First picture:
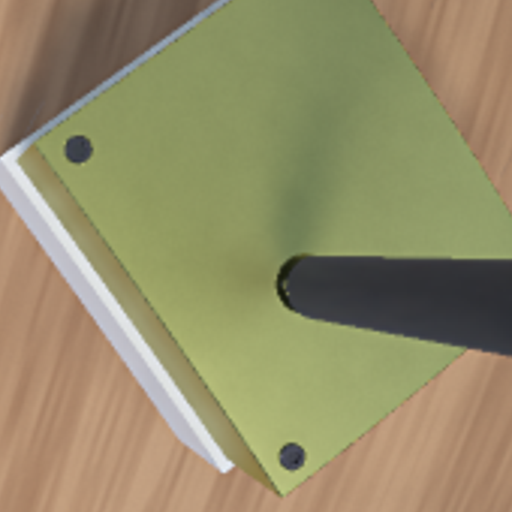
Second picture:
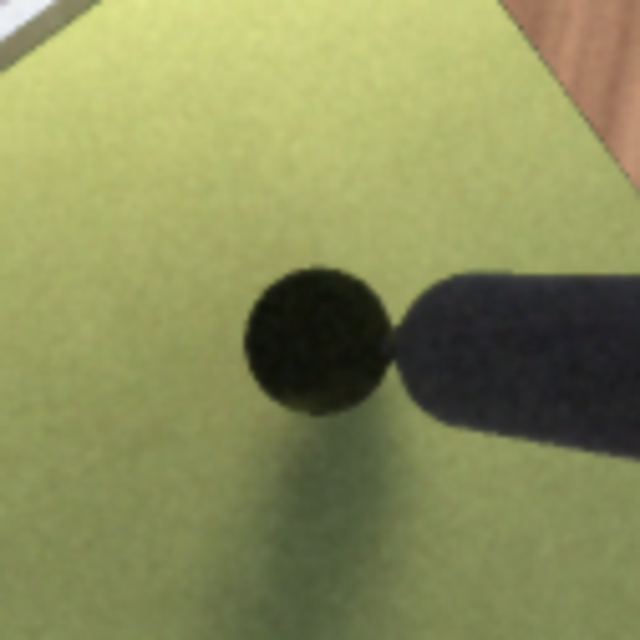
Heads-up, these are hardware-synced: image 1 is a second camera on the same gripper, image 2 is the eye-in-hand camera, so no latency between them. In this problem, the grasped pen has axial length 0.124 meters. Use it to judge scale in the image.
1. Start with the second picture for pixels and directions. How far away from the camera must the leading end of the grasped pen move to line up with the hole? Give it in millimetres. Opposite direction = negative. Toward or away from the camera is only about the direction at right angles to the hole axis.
-4.3
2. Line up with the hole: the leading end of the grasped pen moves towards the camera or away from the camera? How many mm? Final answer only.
Towards, 4.3 mm
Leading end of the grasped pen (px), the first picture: (283, 284)
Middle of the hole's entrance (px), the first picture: (304, 283)
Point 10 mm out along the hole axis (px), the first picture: (323, 285)
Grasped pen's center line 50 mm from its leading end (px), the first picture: (395, 295)
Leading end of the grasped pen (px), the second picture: (386, 342)
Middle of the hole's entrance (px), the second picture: (318, 341)
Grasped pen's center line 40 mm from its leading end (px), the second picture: (616, 365)
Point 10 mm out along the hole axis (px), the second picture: (363, 346)
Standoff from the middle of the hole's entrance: 1.4 mm
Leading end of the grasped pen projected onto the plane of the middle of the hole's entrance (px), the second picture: (380, 341)
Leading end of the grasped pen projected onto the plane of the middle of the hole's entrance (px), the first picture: (281, 283)
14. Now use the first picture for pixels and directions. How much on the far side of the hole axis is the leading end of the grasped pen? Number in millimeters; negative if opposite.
-4.3
